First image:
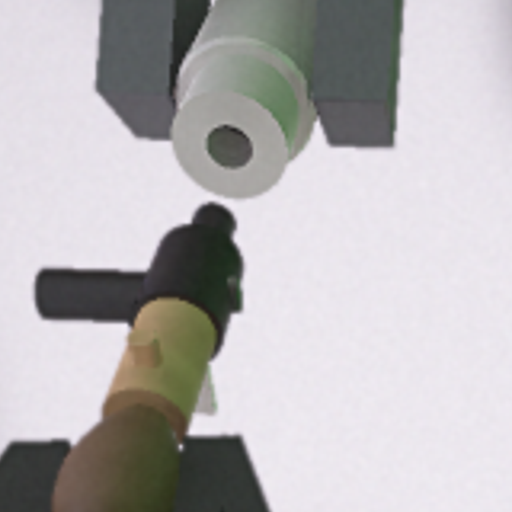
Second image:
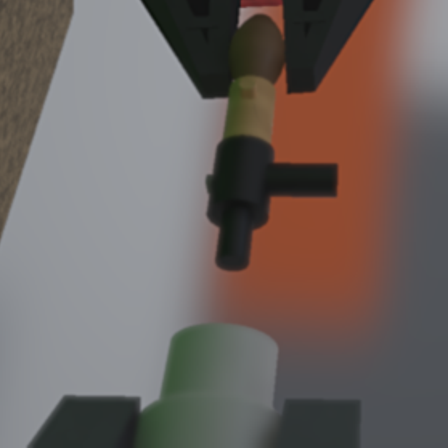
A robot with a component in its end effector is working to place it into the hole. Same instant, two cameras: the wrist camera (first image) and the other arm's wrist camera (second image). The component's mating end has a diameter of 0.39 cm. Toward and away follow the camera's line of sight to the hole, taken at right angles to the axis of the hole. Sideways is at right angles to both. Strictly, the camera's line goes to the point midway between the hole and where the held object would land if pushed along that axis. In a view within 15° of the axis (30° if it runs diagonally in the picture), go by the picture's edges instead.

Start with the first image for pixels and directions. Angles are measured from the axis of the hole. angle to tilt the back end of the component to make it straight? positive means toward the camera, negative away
-2°
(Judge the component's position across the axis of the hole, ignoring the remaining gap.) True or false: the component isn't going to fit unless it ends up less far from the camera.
True
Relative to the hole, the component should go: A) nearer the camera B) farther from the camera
A
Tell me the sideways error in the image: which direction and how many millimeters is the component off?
Right, 1 mm
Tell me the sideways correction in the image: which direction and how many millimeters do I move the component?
Left, 1 mm
